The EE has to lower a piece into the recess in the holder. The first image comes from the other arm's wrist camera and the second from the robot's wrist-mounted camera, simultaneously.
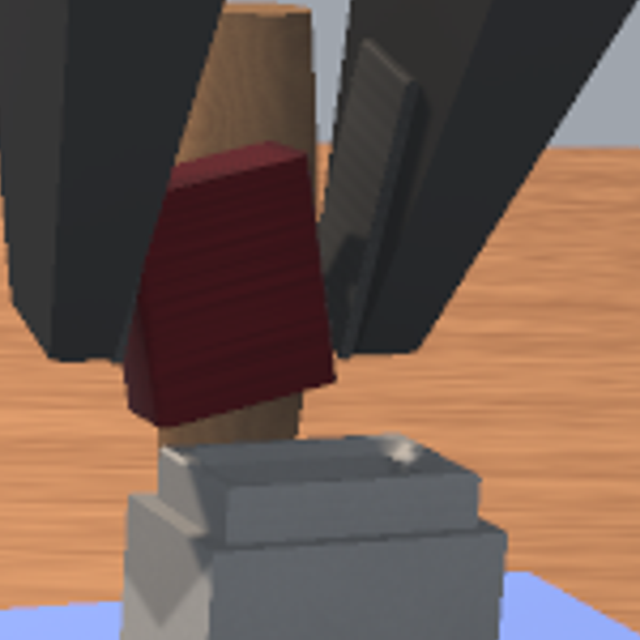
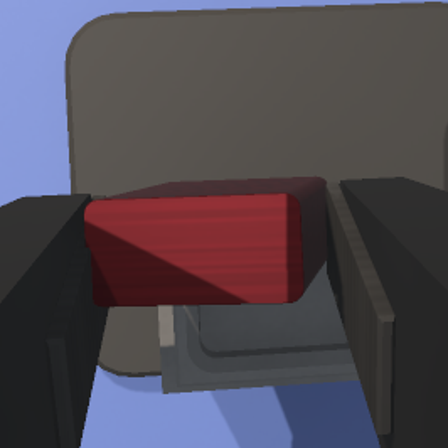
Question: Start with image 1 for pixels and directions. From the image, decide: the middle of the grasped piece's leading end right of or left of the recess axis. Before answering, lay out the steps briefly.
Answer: Leading end at (232, 395), recess at (318, 459)
Gap along the axis ≈ 3.5 mm
Pushed straight in, it lands at (229, 433)
Its miss has a component of 90.2 px left
Scale that way ≈ 11.2 px/mm
Offset = 90.2 / 11.2 = 8.1 mm
So: left
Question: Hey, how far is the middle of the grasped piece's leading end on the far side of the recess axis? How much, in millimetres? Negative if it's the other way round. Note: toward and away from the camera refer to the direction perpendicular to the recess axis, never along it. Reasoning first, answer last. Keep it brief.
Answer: Image 1: leading end at (232, 395), recess at (318, 459)
Image 2: leading end at (245, 221), recess at (285, 311)
Let g be the gap along the axis, d the offset away from image 1's camera, and s the offset to the right in image 1
s ≈ -8.1 mm
In image 1 it looks 5.3 mm out along the axis: 0.97 g + 0.25 d = 5.3
In image 2 it looks -10.0 mm out along the axis: 0.22 g - 0.78 d + 0.59 s = -10.0
Solving: g = 3.5 mm, d = 7.7 mm
So: +7.7
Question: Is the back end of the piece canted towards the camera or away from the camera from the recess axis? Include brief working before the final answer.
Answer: If it were straight, the piece would be seen about 77° from end-on
It's seen about 72° from end-on
Its back end leans 77 - 72 = 5° towards the camera, so its leading end points away from the camera
So: towards
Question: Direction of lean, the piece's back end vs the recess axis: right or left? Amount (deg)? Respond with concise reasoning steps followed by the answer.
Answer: Leading end at (232, 395)
20 mm back along its center line: (202, 183)
If it were straight, that would be at (246, 177)
The difference has a component of 42.8 px left
At about 11.3 px/mm, that's 42.8 / 11.3 = 3.8 mm
Its back end leans asin(3.8 / 20) = 11° that way, so its leading end points right
So: left, 11°
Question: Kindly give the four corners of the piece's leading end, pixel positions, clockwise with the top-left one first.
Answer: (124, 408), (299, 361), (341, 381), (161, 431)
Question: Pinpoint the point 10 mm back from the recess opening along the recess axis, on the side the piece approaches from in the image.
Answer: (326, 349)
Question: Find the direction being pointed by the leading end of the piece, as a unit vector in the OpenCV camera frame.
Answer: [0.18, 0.92, 0.34]
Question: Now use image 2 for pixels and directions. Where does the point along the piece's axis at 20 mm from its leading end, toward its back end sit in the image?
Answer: (196, 248)
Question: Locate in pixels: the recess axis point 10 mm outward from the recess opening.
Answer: (290, 333)
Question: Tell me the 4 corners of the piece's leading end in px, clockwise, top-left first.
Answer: (159, 182), (328, 175), (332, 261), (163, 265)
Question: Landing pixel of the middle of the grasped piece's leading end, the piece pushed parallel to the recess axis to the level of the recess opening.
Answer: (244, 217)
